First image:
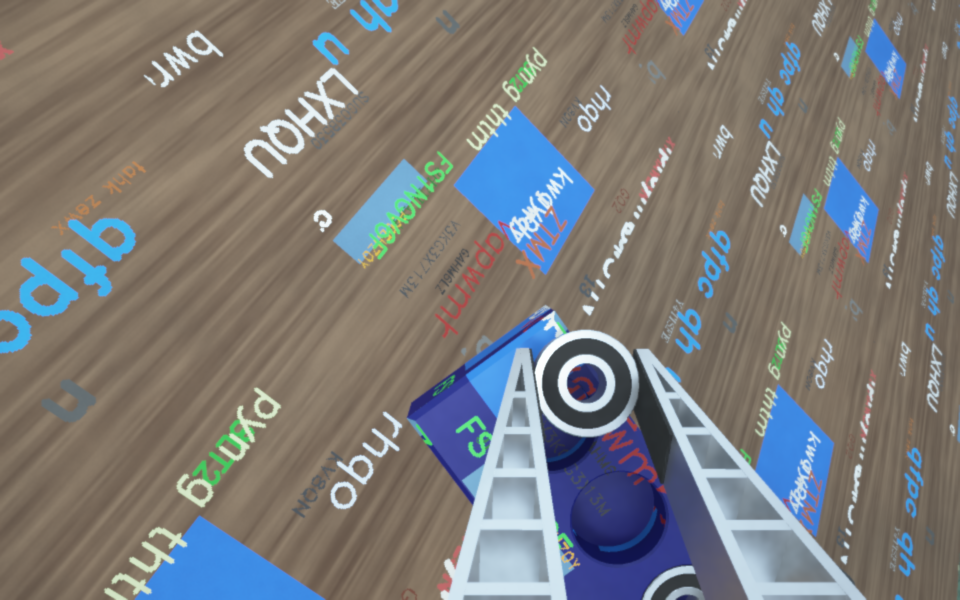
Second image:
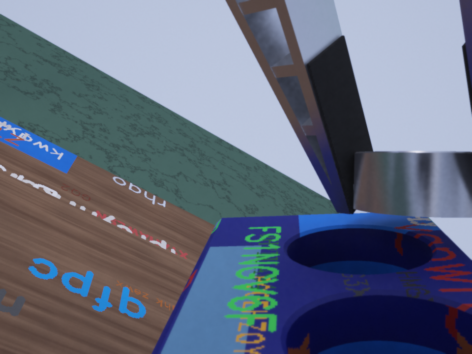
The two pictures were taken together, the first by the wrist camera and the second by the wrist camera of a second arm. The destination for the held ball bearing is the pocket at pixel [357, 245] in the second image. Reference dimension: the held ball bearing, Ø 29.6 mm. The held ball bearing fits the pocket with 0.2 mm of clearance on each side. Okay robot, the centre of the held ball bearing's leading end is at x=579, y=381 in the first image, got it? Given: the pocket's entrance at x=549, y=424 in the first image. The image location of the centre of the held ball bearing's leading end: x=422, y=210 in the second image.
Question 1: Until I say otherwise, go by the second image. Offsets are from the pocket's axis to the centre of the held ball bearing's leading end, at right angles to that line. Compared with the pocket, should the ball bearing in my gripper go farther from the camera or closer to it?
It should go closer to the camera.
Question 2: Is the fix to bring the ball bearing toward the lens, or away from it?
Toward the lens, 9.7 mm.
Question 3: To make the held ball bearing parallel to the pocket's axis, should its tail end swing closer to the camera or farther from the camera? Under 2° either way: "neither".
Closer
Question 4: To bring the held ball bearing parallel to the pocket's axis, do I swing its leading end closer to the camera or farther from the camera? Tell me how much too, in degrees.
10.2° farther
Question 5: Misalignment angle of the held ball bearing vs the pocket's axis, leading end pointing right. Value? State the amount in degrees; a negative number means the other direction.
-1.5
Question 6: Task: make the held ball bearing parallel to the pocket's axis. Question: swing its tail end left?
Yes
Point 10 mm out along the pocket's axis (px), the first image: x=554, y=434
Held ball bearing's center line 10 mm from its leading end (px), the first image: x=585, y=382
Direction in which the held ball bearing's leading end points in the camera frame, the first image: [0.01, 0.10, 1.00]
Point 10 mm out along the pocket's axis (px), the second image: x=356, y=200
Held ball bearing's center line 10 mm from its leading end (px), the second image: x=423, y=165
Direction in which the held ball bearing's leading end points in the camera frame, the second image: [-0.01, 1.00, 0.03]
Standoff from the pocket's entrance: 5.4 mm
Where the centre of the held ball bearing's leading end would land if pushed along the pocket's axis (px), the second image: x=421, y=233
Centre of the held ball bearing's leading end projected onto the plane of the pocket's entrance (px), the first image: x=576, y=377
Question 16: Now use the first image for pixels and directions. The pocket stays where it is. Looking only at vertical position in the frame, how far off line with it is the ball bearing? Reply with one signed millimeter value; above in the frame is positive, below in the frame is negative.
+14.5 mm
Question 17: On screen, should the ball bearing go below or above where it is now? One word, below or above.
below
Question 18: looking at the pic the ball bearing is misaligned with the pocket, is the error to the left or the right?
to the right
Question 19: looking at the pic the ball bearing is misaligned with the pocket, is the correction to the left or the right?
to the left
